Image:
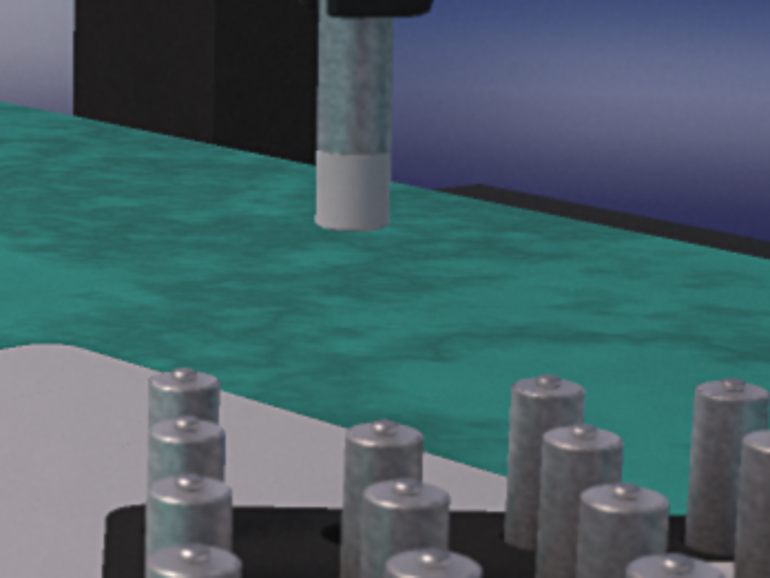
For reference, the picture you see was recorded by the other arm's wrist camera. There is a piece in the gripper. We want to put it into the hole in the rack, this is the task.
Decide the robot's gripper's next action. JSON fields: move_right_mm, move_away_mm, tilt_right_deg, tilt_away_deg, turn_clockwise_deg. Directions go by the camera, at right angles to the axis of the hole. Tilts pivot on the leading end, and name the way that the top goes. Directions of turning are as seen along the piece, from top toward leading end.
{"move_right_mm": 2.7, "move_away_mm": 0.7, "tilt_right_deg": 1, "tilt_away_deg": 1, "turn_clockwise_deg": 0}
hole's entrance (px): [360, 534]
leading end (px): [352, 225]
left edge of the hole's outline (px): [320, 532]
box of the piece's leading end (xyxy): [317, 218, 387, 232]
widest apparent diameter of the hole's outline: 80 px
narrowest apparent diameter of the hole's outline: 25 px
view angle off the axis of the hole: 72 degrees
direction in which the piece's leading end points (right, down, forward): [0.01, 0.98, 0.20]
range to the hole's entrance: 33.1 cm
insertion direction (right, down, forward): [-0.01, 0.98, 0.19]
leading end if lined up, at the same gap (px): [371, 224]
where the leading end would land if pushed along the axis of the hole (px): [341, 535]
